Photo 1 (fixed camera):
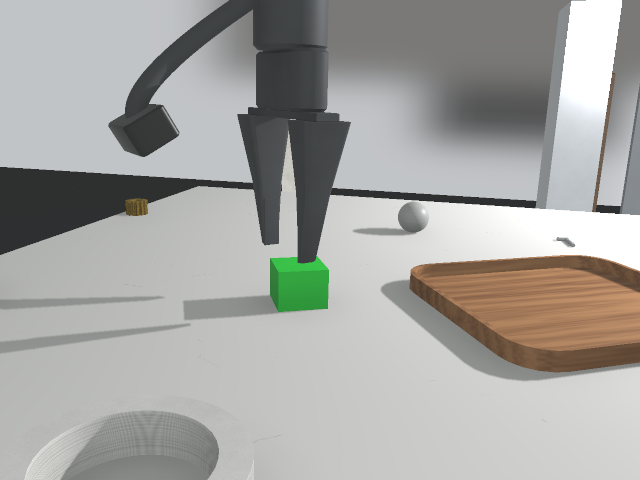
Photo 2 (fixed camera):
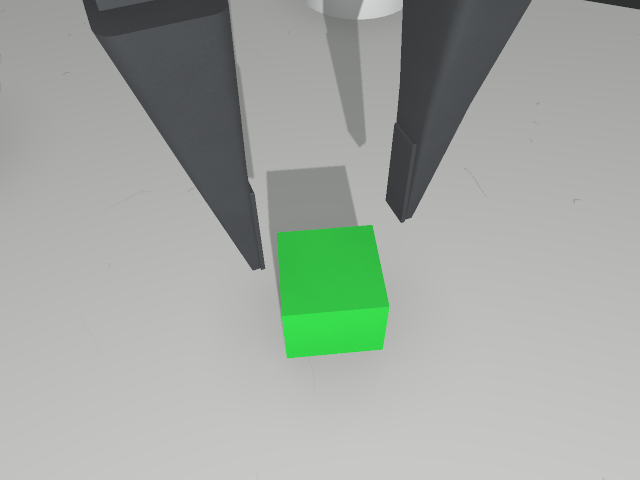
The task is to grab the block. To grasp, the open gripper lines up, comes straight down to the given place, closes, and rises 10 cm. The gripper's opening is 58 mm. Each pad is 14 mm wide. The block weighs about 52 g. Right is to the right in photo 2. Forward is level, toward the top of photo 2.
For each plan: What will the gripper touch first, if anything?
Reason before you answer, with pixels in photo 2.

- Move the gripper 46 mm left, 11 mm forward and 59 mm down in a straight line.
Path of the gripper's tip: [328, 233] to [234, 294]
Height above the table: 44 mm to -15 mm
After 13 mm, a finger hits the block at [372, 225].
Answer: The block
